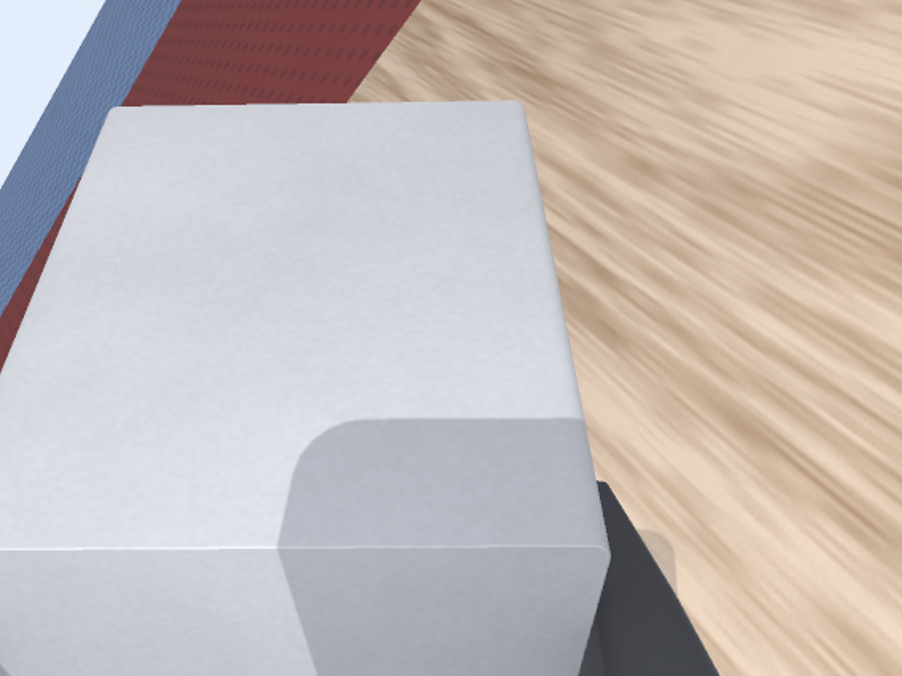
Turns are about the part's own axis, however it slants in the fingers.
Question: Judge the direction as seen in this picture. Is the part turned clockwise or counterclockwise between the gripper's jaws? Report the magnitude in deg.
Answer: Counterclockwise, 2°

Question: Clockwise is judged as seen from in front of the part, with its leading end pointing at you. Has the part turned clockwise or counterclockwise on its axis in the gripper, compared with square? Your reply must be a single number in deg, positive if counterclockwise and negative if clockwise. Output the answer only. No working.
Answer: -2

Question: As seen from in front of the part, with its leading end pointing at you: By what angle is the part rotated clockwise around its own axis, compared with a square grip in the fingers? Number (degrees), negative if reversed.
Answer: 2

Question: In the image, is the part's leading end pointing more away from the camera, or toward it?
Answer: Away
